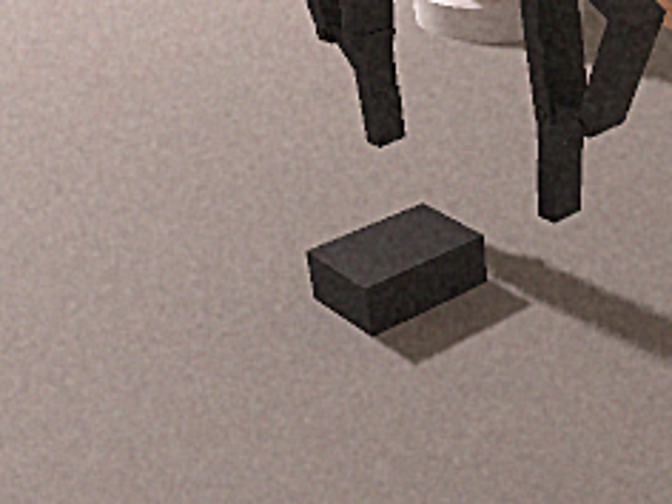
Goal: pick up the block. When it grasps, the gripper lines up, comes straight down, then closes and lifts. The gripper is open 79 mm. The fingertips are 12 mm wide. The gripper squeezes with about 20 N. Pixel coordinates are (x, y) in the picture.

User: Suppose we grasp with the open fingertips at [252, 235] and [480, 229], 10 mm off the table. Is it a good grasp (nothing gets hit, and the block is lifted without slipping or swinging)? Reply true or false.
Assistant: false
